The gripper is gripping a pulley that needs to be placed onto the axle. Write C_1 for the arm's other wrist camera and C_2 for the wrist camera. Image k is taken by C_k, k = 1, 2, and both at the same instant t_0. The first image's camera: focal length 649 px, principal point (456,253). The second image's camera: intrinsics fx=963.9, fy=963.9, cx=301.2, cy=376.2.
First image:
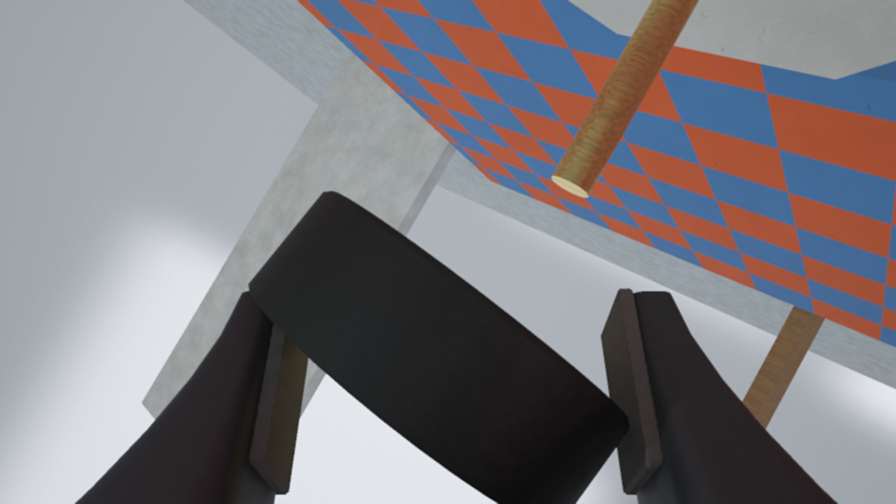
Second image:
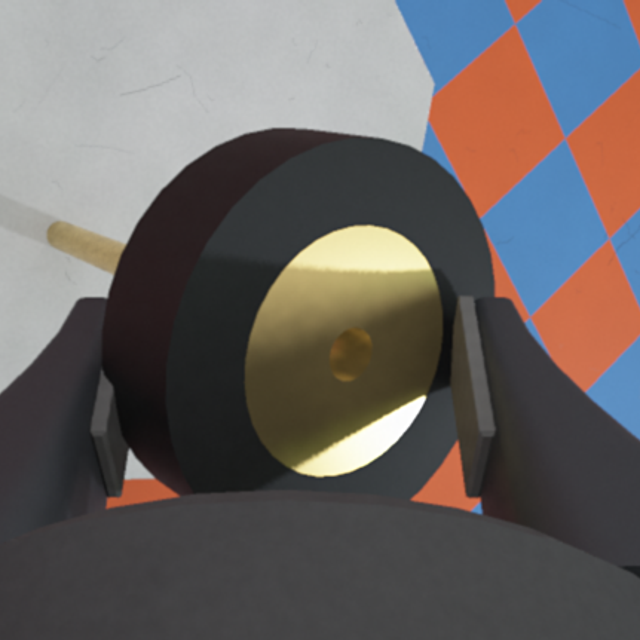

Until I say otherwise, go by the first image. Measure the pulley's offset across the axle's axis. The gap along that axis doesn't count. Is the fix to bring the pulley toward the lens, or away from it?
Away from the lens, 1.9 mm.
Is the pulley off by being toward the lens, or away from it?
Toward the lens, 1.9 mm.
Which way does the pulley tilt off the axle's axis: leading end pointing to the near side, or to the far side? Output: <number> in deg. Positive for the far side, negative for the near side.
3
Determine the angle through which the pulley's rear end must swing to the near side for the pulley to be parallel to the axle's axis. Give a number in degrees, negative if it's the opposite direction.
-3
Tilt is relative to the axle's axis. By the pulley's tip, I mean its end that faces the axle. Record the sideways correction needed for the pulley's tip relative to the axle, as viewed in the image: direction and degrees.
Left, 8°
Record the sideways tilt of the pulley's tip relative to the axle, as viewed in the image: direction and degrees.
Right, 8°
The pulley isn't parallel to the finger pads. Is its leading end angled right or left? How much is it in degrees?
right, 38 degrees
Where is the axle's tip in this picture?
(569,186)
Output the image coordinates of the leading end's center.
(475,305)
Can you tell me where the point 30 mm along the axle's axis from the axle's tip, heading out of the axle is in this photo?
(458,382)
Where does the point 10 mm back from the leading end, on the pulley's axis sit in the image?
(428,366)
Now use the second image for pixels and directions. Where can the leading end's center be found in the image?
(274,324)
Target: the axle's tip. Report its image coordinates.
(187,287)
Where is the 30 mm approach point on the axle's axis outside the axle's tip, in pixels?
(290,329)
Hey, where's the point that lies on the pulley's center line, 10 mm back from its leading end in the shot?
(324,344)
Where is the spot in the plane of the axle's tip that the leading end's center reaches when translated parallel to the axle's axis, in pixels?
(208,297)
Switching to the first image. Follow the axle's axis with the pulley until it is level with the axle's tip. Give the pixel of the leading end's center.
(550,172)
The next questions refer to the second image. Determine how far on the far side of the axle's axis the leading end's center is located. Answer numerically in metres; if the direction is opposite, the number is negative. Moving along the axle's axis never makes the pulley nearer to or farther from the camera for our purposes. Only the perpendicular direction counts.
0.0036
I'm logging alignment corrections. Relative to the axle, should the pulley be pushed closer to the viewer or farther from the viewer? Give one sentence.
It should be pushed closer to the viewer.
